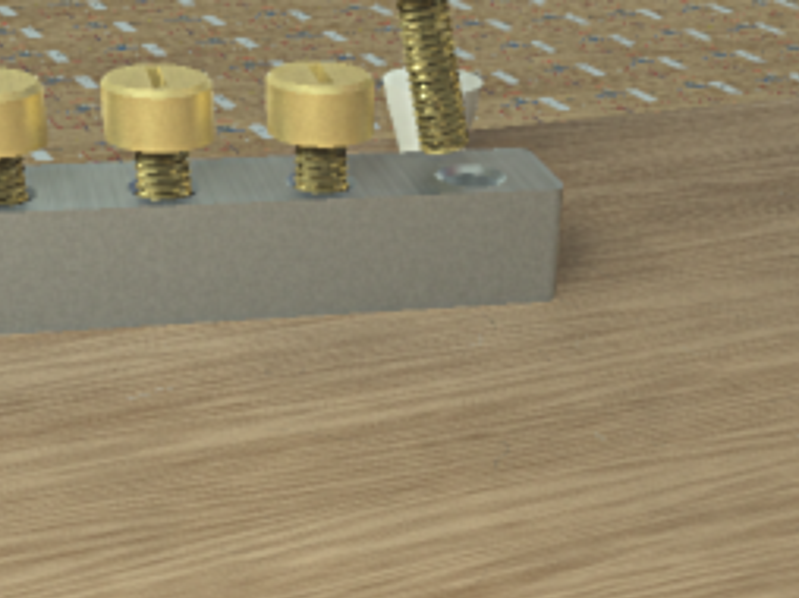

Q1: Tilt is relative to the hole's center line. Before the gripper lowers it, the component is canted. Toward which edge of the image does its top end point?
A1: Left
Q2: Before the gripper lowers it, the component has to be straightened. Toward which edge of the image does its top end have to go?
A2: Right
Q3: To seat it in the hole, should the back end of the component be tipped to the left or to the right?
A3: right
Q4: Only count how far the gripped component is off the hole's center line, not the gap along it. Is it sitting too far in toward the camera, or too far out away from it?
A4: Too far out away from it
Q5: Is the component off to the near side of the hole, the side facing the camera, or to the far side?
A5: far
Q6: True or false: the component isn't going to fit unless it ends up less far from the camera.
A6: True
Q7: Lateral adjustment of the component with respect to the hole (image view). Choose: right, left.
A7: Right
